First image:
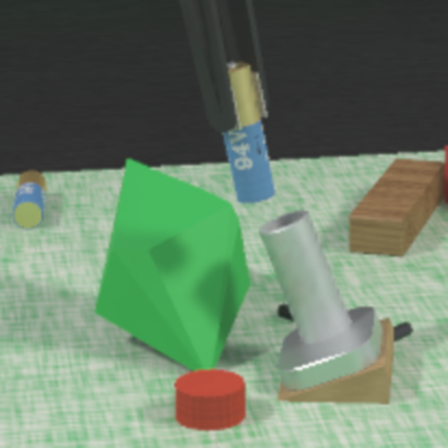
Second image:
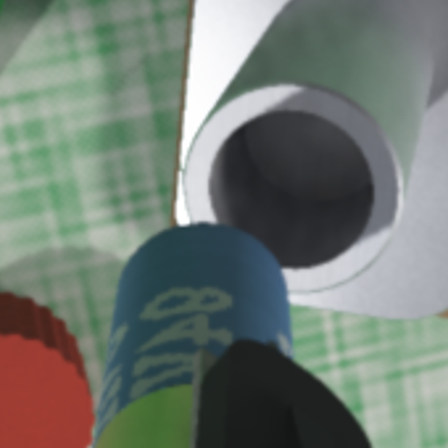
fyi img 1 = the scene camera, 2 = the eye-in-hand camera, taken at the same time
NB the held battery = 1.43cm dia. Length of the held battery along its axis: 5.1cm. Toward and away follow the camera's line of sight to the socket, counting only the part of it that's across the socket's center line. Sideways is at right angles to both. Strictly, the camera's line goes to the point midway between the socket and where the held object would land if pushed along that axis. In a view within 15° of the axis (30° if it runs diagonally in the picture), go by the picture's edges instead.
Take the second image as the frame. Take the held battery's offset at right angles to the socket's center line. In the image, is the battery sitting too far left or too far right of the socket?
Left
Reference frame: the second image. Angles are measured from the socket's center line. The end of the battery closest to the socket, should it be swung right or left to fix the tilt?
It should be swung right.
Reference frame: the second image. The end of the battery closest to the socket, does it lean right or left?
It leans left.
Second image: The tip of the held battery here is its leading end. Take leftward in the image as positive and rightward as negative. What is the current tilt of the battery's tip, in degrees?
10°
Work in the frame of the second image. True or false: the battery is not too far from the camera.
False
